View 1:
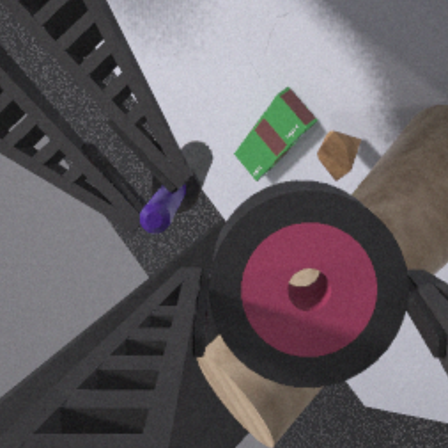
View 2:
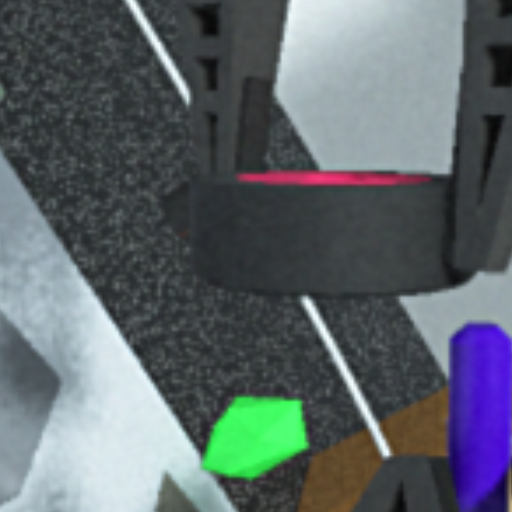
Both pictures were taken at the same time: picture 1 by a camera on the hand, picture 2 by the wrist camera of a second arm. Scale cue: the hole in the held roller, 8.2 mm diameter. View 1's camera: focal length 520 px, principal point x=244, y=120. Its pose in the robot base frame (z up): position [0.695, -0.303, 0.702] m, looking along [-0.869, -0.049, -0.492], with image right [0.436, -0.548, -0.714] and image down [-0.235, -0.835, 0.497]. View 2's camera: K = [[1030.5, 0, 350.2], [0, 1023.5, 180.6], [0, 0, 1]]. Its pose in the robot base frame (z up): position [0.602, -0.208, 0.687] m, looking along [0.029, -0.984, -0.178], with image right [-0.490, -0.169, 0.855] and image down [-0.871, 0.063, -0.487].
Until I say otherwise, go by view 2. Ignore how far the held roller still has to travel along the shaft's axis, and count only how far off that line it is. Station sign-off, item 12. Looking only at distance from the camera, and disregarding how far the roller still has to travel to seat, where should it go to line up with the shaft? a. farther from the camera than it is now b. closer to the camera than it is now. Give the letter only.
b
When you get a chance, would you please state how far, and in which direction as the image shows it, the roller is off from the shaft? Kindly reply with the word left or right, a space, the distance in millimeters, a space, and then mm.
left 17.5 mm
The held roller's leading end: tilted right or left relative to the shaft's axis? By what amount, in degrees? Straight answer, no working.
0 deg
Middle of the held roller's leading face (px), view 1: x=300, y=267
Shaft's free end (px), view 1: x=154, y=220
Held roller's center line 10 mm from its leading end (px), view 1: x=307, y=284
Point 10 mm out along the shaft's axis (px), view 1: x=145, y=232
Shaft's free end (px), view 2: x=481, y=325
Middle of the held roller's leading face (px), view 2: x=333, y=274
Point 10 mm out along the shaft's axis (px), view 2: x=483, y=231
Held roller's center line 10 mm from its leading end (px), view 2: x=333, y=199
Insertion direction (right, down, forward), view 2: [-0.01, 1.00, 0.07]
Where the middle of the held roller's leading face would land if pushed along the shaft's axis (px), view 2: x=333, y=279
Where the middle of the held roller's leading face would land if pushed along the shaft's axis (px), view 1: x=300, y=266
